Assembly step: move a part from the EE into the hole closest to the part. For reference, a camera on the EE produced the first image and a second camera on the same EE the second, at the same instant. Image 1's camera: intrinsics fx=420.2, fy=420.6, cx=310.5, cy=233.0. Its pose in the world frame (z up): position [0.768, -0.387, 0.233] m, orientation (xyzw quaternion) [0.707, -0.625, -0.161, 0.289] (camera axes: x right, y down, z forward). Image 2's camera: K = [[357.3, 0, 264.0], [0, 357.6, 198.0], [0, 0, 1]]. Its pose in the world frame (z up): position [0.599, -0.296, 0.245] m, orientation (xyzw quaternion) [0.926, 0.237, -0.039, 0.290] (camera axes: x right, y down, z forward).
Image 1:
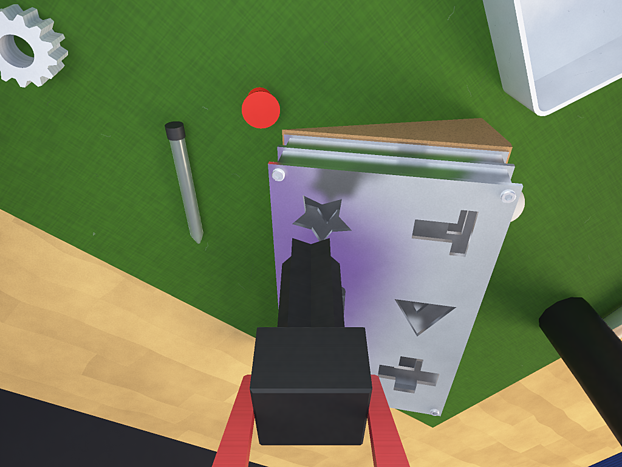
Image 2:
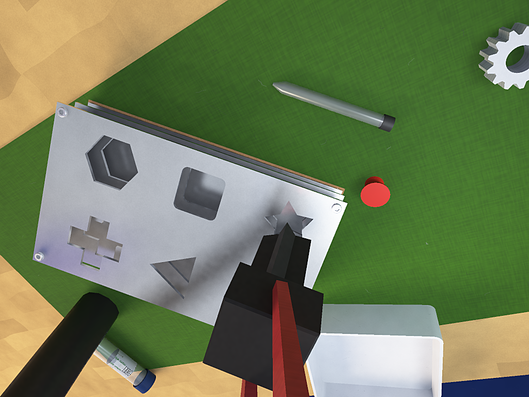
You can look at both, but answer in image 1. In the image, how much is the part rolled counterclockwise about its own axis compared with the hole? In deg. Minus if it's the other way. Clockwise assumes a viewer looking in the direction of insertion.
0

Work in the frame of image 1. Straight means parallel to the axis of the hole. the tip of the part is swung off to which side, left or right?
left

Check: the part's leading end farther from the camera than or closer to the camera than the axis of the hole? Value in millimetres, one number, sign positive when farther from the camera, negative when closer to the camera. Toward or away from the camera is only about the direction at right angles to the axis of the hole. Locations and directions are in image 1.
-1.2

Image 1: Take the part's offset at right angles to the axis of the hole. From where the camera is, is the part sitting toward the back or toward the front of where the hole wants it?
front
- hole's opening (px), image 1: [321, 219]
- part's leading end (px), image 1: [311, 256]
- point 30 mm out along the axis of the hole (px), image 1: [312, 254]
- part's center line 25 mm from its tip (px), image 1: [311, 294]
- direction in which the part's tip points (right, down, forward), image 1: [0.00, -0.64, 0.77]
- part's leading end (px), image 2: [287, 243]
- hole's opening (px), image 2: [288, 225]
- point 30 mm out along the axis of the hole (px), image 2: [285, 241]
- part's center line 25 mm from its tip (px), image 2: [280, 267]
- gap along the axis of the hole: 32.9 mm
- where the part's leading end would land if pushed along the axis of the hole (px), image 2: [289, 226]
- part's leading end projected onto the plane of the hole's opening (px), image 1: [321, 217]

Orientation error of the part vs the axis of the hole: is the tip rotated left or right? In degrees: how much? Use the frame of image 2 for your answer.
4° right
